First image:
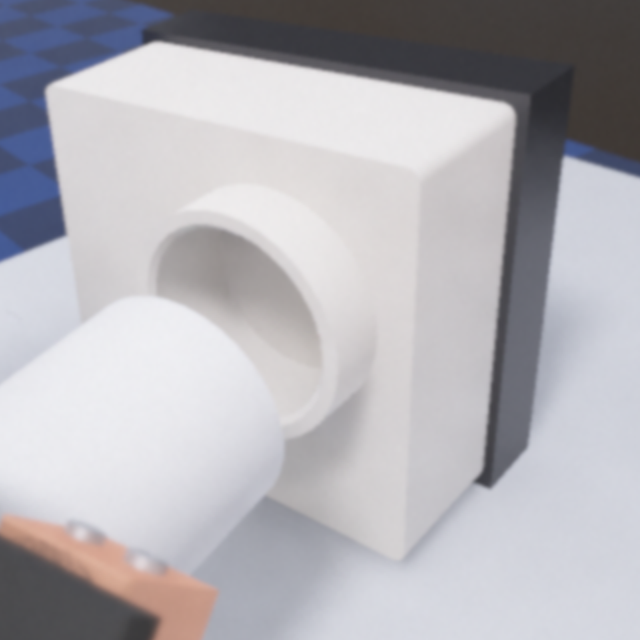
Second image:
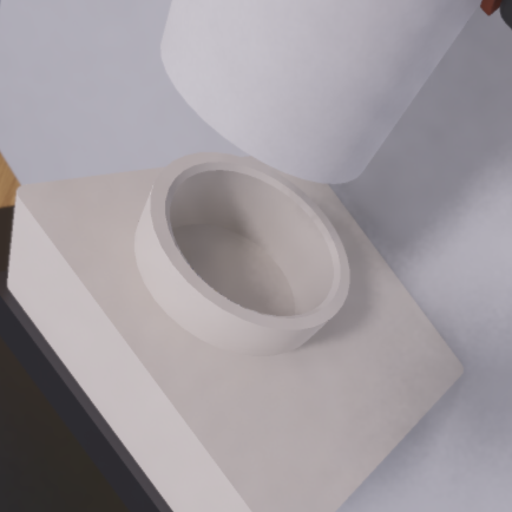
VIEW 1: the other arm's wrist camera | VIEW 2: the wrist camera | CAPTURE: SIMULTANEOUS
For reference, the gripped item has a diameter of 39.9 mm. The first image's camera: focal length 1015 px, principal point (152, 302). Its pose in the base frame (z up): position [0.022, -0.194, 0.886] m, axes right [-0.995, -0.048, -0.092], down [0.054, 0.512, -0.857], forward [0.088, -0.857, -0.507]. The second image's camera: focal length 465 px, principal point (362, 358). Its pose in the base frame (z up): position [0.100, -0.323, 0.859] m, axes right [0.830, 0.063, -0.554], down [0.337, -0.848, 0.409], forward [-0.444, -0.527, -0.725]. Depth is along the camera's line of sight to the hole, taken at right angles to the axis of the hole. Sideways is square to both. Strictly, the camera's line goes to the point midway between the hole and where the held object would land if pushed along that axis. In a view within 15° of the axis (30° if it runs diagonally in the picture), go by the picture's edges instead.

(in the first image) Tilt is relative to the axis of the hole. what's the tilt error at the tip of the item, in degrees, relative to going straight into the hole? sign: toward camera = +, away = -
-3°

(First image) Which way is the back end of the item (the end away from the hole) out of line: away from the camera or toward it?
Toward it

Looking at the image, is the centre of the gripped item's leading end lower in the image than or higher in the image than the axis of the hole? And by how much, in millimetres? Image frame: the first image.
Lower, 5.6 mm

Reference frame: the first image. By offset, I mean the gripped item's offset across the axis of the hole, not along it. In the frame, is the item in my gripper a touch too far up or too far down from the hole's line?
down

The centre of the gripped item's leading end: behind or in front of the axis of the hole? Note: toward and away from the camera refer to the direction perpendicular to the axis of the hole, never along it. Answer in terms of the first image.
In front

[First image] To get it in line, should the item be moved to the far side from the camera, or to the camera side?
To the far side from the camera, 10.5 mm.

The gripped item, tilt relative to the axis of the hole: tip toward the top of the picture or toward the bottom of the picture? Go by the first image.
Up

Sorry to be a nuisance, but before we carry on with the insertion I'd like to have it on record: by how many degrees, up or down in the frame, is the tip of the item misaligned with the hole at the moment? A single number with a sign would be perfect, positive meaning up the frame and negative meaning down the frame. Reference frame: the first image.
+4°
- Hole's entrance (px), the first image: (229, 328)
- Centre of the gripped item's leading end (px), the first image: (180, 403)
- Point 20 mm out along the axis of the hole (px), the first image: (158, 378)
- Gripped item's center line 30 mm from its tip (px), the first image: (57, 512)
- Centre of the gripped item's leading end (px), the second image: (275, 102)
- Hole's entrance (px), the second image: (262, 237)
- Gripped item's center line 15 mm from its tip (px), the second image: (313, 21)
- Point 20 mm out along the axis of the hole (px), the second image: (306, 175)
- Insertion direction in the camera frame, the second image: [-0.58, 0.43, 0.69]
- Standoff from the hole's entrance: 26.8 mm
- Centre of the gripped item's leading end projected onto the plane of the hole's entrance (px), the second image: (221, 199)
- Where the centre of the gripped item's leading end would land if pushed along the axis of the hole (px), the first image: (278, 331)

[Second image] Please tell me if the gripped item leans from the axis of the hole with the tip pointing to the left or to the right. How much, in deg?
Right, 4 deg
